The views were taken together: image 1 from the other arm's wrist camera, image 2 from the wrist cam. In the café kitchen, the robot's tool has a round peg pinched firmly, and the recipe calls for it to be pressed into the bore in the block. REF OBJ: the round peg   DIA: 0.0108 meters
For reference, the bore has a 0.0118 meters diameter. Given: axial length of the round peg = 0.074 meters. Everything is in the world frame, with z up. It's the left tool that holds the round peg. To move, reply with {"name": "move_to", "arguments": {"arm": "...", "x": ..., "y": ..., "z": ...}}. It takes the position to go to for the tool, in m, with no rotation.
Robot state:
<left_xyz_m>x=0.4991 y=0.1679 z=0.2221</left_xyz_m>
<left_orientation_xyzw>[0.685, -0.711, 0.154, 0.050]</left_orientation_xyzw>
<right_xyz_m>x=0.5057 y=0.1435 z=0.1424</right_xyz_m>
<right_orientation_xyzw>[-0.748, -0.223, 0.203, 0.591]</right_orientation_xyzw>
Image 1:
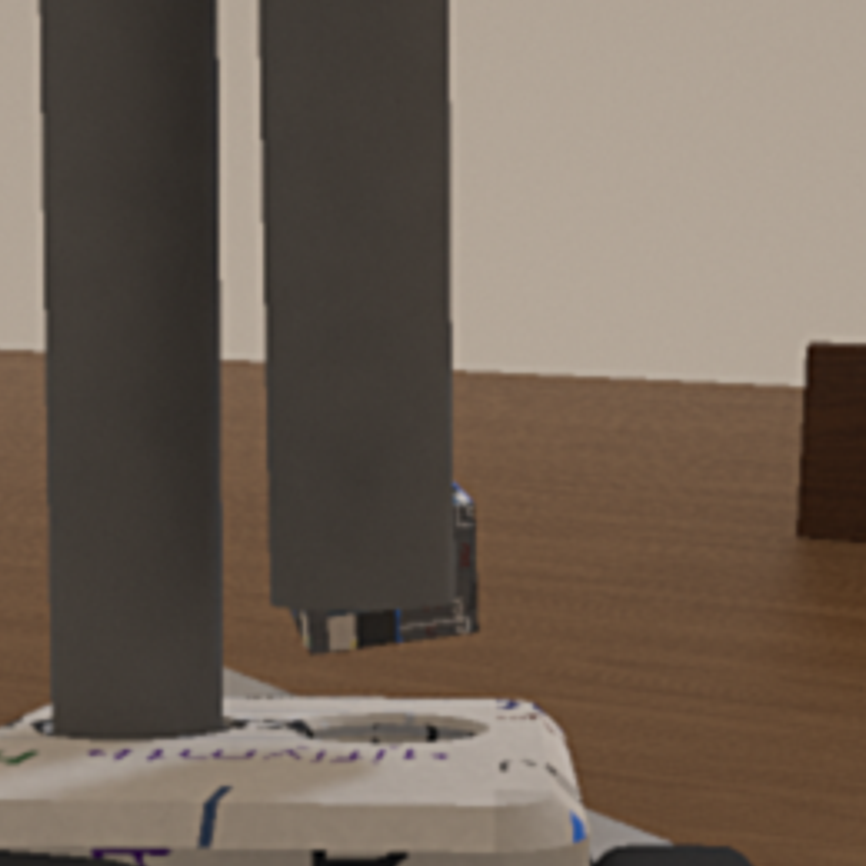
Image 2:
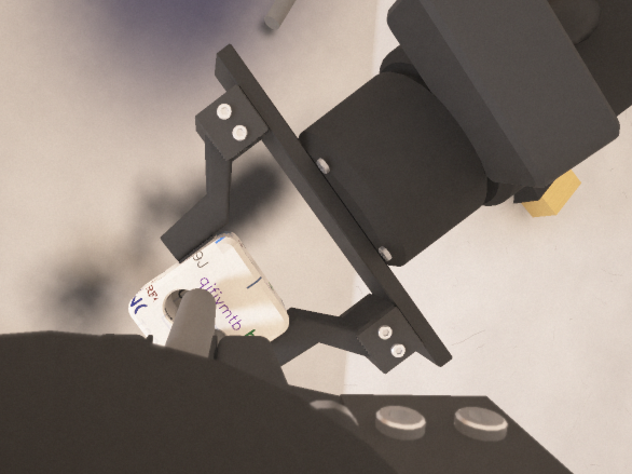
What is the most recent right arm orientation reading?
[-0.748, -0.223, 0.203, 0.591]
